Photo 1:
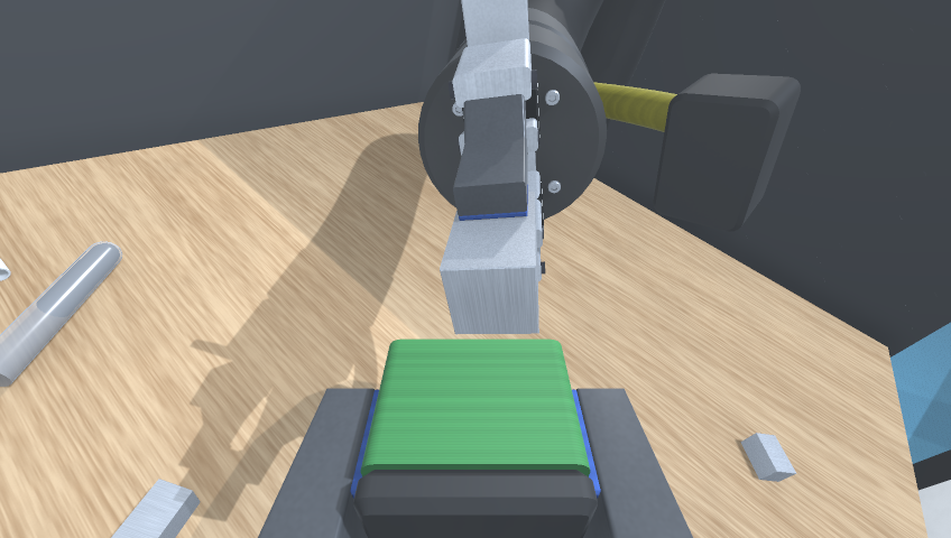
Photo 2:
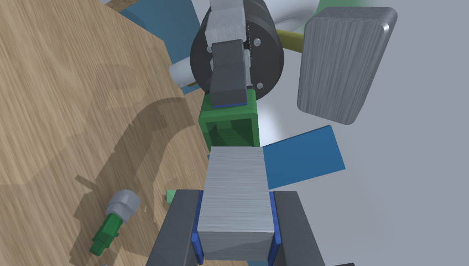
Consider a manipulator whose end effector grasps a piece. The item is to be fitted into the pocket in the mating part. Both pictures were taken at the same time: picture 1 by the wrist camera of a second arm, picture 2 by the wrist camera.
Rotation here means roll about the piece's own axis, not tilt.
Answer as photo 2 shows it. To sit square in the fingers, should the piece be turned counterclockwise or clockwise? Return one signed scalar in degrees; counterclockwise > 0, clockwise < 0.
-1
